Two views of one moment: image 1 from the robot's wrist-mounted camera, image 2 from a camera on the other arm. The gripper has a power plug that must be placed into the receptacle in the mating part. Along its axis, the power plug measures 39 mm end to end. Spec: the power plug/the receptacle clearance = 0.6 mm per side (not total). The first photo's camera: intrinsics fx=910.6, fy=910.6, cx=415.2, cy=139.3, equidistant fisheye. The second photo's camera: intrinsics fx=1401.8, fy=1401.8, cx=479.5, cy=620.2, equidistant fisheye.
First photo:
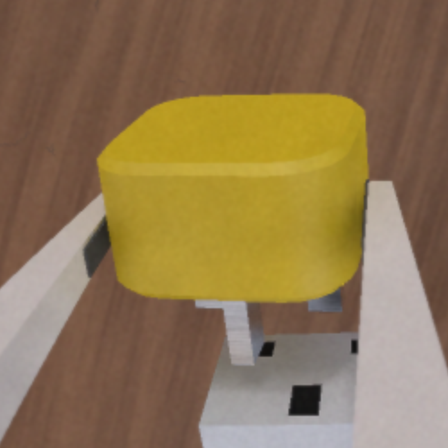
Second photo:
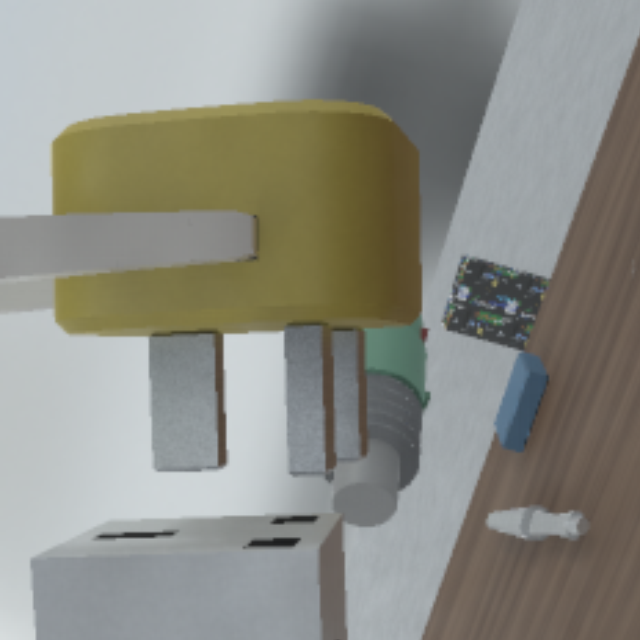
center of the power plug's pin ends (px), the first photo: [258, 332]
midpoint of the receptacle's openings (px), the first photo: [308, 375]
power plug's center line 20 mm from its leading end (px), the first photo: [246, 232]
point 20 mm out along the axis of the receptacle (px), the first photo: [298, 276]
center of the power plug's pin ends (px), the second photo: [252, 468]
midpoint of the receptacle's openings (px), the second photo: [200, 533]
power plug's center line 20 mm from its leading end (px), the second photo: [246, 297]
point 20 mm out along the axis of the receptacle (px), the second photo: [193, 353]
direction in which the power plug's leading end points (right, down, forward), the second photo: [0.02, 0.98, 0.18]
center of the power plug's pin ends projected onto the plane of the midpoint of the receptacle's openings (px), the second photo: [254, 522]
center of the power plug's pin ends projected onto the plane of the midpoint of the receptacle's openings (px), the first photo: [262, 362]

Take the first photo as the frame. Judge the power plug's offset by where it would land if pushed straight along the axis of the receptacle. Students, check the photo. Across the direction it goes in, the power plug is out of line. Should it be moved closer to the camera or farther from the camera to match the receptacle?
Closer

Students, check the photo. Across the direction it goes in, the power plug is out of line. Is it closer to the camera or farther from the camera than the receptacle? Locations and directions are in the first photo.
Farther

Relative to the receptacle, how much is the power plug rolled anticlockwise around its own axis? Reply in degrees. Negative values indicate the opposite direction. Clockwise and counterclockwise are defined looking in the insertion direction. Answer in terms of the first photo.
-6

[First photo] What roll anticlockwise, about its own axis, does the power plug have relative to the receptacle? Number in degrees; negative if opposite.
-6
